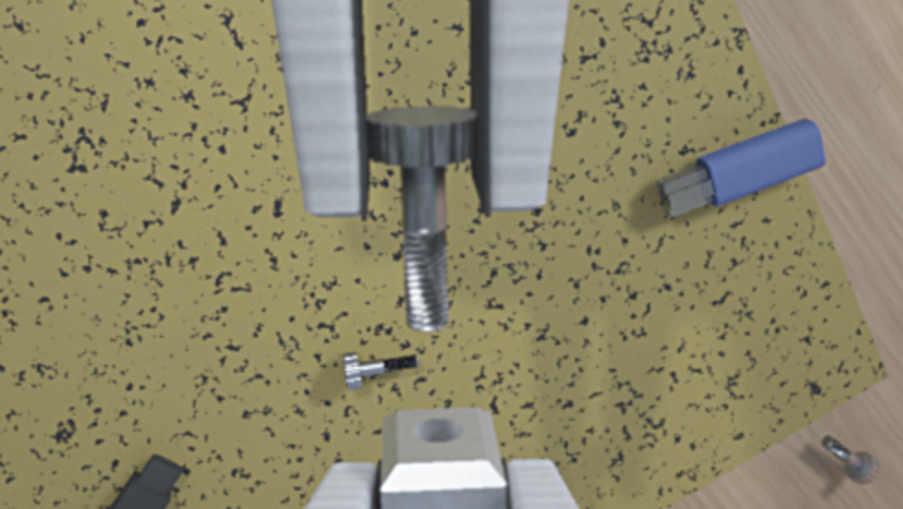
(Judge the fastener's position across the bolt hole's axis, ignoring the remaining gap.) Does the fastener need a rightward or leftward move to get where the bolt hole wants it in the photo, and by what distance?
Rightward, 1.0 mm
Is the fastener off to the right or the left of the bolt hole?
It's off to the left.
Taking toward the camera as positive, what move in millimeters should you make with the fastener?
3.6 mm
